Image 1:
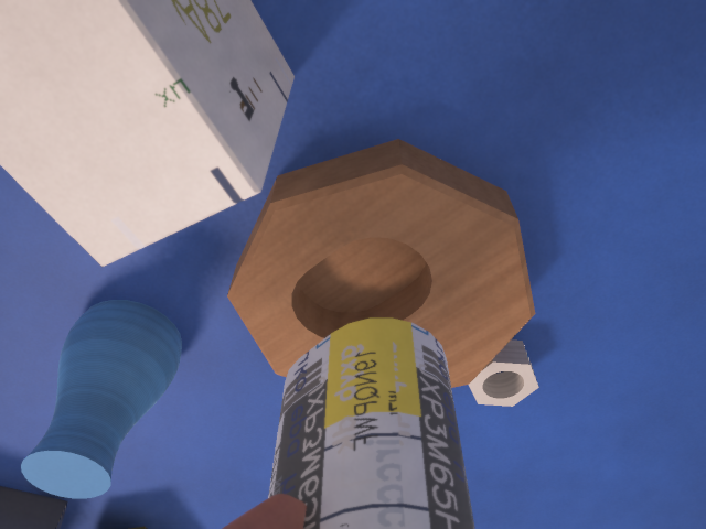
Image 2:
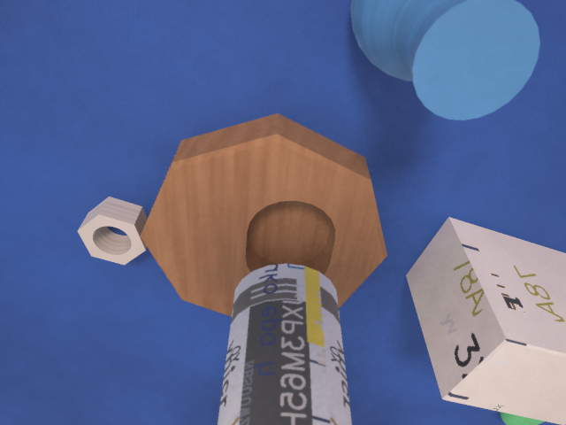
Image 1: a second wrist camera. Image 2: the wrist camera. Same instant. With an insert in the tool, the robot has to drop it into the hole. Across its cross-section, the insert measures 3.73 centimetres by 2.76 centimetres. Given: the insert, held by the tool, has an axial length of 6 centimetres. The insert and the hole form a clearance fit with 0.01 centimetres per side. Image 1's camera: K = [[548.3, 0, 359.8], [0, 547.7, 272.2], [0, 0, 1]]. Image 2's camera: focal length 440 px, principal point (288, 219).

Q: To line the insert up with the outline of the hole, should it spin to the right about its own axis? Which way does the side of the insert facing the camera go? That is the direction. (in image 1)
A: yes

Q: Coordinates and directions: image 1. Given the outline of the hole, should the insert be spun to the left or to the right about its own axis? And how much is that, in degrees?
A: 5 degrees right

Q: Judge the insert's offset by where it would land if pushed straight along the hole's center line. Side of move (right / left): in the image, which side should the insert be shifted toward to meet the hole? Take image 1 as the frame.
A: Left

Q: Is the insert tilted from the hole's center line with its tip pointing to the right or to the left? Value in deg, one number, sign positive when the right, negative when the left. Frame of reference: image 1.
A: 0

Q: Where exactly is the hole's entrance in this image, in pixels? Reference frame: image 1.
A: (360, 293)

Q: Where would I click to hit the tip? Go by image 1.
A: (364, 373)

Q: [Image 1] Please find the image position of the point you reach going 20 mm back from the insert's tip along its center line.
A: (364, 454)

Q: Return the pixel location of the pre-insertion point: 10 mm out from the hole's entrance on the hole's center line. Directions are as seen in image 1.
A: (360, 320)

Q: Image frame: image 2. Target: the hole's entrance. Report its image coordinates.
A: (289, 248)

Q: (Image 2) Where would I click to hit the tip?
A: (285, 310)

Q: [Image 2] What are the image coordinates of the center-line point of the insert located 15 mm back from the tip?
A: (285, 357)

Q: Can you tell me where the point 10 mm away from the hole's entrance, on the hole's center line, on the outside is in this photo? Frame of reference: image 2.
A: (289, 270)

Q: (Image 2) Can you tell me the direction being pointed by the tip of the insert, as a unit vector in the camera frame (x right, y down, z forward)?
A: [0.00, -0.61, 0.79]

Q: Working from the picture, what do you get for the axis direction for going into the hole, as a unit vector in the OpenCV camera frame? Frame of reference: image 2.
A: [0.00, -0.61, 0.79]

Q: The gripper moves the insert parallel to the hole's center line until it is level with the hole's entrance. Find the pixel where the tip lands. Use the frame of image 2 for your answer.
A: (286, 248)

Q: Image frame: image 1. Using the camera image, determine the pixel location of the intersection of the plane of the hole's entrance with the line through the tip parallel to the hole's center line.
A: (363, 296)
